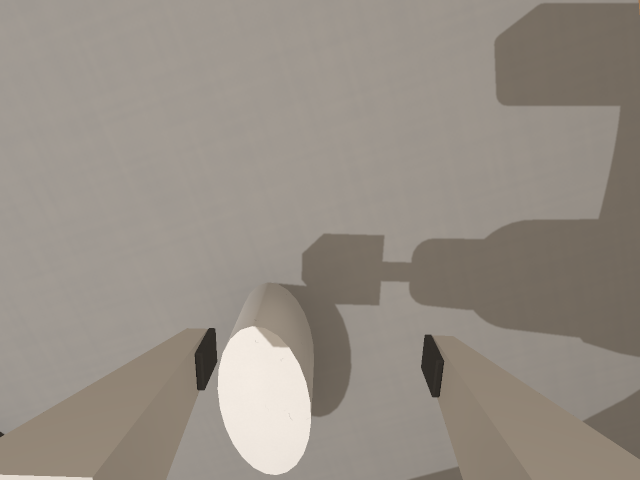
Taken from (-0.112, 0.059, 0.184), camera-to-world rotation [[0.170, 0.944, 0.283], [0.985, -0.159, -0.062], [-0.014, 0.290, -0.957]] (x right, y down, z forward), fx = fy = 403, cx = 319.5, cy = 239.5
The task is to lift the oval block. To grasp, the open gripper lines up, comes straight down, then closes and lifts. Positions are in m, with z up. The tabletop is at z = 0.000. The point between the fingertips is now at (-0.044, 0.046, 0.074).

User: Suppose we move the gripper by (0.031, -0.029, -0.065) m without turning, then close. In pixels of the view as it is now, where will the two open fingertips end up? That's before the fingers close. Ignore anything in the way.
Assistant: (209, 336) and (339, 340)

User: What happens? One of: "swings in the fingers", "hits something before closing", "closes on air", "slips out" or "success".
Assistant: success

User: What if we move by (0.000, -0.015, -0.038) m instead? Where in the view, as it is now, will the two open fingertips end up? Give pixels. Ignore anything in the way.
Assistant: (205, 299) and (364, 304)

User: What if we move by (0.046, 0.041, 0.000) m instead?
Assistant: (366, 445) and (556, 451)

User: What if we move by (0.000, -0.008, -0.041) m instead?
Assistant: (224, 294) and (380, 298)
